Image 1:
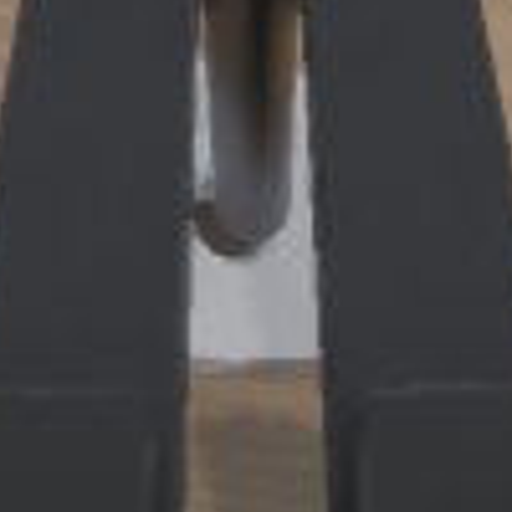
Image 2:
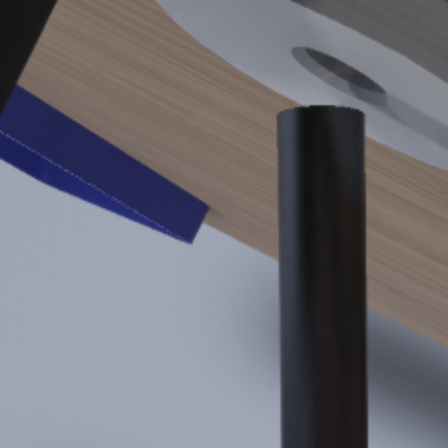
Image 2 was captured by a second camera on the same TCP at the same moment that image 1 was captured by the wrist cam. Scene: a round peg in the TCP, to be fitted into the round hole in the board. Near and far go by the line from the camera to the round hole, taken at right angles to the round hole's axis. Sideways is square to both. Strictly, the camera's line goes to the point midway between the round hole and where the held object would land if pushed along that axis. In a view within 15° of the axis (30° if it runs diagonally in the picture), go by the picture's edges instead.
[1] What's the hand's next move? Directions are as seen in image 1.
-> Tilt the round peg's back end 18° toward the bottom of the picture and 22° to the far side, pivoting on its leading end. Then slide it straight in.
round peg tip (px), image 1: (252, 206)
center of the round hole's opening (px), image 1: (234, 218)
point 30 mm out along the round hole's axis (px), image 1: (375, 115)
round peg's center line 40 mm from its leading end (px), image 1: (250, 34)
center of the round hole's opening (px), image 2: (341, 77)
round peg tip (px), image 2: (320, 115)
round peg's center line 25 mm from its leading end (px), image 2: (323, 380)
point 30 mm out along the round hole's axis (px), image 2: (198, 361)
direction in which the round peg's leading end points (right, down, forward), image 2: [-0.01, -1.00, -0.04]
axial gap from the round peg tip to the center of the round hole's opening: 4.1 mm
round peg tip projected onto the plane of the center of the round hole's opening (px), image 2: (340, 76)
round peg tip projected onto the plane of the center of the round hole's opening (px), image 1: (235, 218)
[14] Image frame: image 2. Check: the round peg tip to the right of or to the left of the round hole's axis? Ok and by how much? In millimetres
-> left, 0.1 mm
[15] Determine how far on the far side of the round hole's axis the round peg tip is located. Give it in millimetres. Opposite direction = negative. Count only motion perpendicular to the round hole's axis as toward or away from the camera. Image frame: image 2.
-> +0.1
